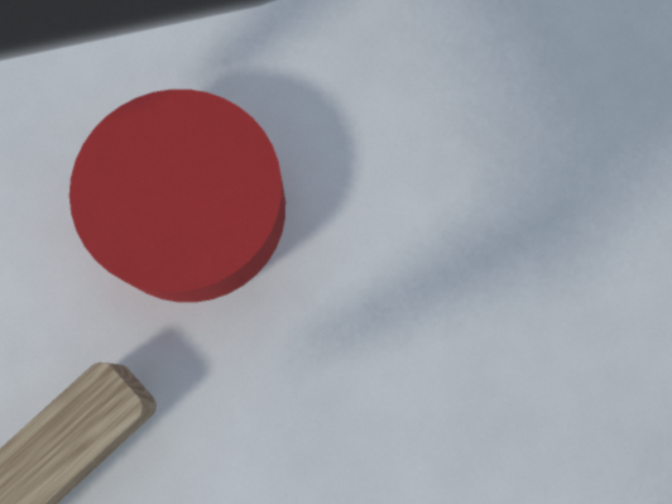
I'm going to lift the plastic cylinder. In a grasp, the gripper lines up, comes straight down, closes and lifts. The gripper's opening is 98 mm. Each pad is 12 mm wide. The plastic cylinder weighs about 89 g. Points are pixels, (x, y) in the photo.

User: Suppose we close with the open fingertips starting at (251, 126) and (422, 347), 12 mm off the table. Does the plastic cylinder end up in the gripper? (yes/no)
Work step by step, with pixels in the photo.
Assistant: Way in: a finger hits the plastic cylinder at (231, 115).
Answer: no
